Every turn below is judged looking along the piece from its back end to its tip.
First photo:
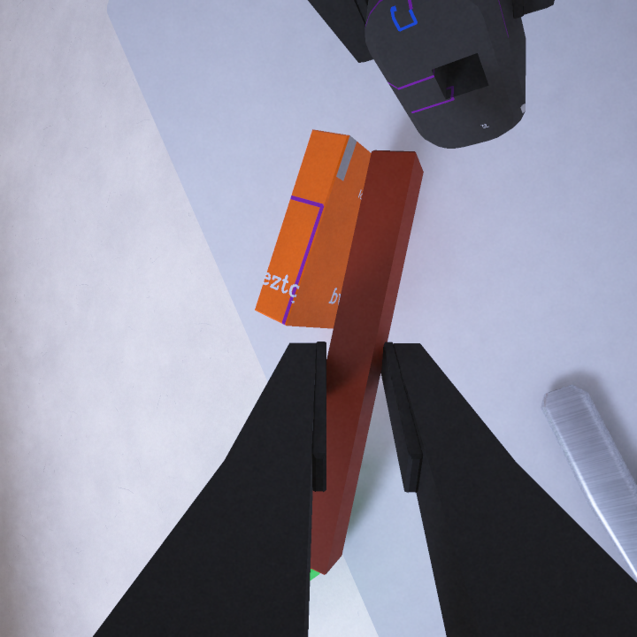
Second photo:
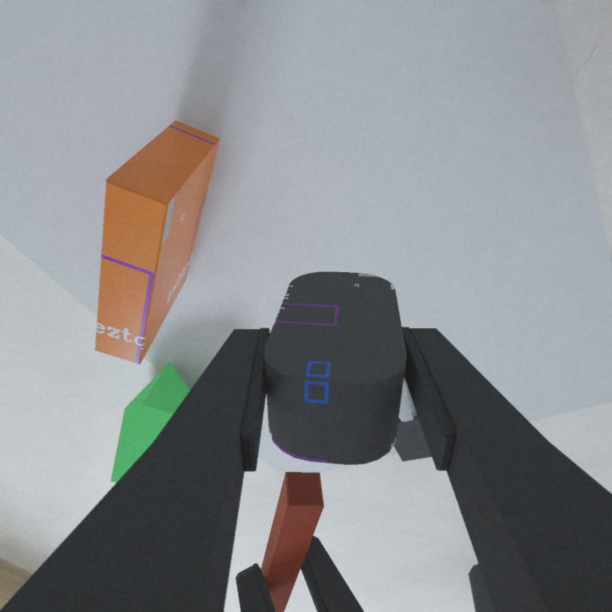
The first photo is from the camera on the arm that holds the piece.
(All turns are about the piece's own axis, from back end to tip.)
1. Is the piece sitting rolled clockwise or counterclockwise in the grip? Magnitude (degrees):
22° counterclockwise

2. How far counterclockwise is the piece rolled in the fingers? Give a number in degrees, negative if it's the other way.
22
